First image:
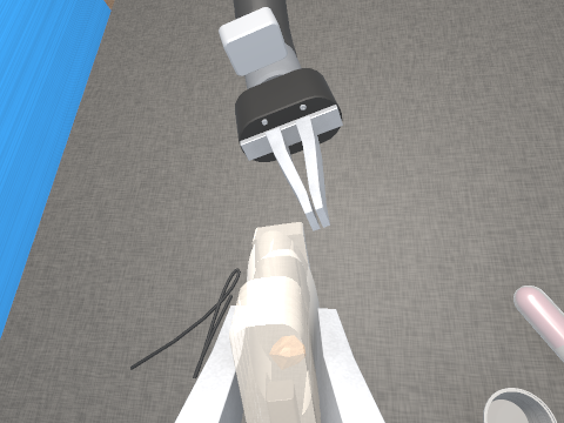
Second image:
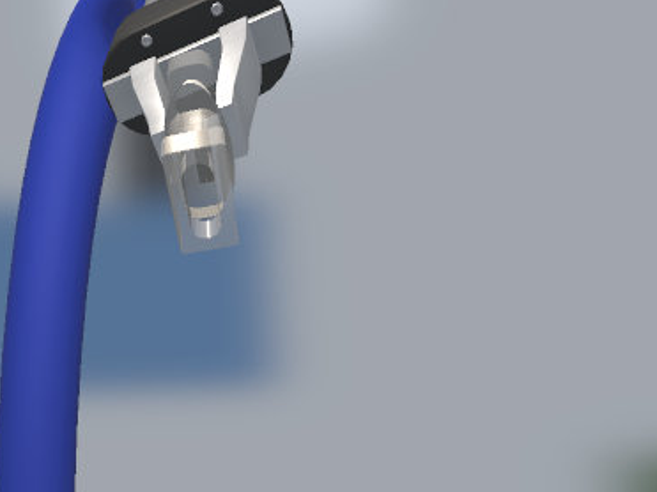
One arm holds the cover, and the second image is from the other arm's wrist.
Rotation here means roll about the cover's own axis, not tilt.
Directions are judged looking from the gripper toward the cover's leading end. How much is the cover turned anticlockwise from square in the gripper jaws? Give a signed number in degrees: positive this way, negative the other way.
10

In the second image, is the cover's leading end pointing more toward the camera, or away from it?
Toward
